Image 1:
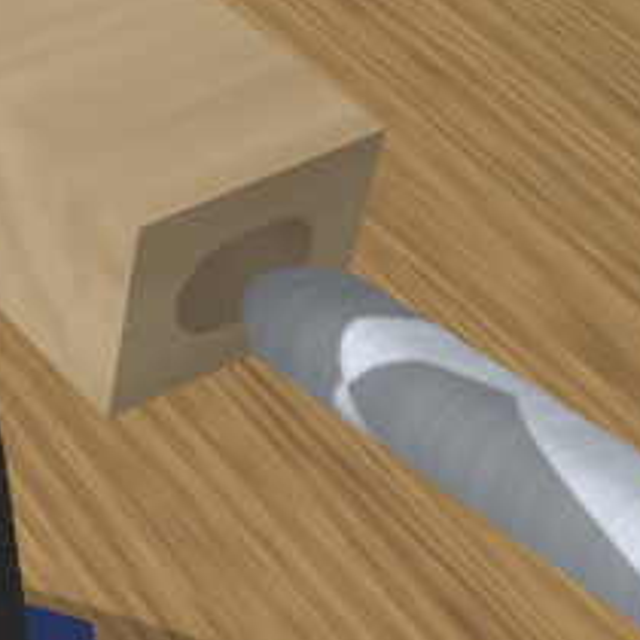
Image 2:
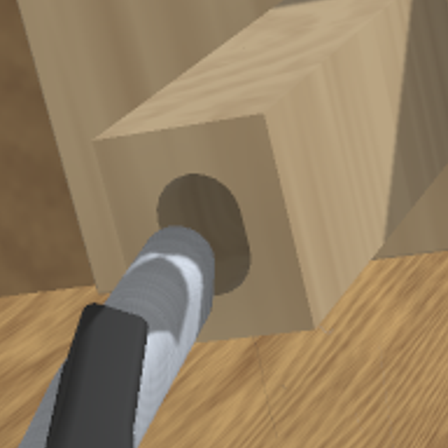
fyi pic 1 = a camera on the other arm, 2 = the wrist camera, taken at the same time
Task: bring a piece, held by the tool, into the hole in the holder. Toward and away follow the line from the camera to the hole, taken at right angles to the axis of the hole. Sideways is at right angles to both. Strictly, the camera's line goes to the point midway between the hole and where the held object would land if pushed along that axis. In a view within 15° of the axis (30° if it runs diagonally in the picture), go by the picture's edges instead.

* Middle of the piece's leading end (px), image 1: (274, 294)
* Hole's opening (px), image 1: (244, 276)
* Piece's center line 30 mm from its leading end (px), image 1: (579, 496)
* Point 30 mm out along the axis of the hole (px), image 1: (536, 535)
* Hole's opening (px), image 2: (203, 235)
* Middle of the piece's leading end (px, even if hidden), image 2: (185, 267)
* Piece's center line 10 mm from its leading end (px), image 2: (165, 299)
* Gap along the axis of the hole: 0.6 mm
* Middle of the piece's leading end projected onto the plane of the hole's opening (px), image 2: (187, 265)
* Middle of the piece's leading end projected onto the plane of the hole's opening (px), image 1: (269, 289)
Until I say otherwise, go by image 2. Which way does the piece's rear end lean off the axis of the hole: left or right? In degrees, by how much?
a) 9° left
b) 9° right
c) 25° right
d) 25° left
b
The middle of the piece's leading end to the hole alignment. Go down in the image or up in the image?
Up
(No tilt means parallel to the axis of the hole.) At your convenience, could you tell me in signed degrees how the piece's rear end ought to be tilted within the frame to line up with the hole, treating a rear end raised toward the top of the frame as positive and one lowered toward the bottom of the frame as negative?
-2°
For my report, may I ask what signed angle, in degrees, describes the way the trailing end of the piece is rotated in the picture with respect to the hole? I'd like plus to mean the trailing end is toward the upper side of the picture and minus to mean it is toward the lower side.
+2°
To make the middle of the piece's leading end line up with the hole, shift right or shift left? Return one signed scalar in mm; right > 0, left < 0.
1.9
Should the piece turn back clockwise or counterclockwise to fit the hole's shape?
counterclockwise
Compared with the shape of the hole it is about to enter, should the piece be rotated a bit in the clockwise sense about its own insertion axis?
No
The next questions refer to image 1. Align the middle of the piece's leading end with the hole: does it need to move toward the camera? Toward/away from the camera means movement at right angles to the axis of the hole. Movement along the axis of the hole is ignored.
Yes
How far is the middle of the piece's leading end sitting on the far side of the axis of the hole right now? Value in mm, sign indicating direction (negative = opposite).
4.0
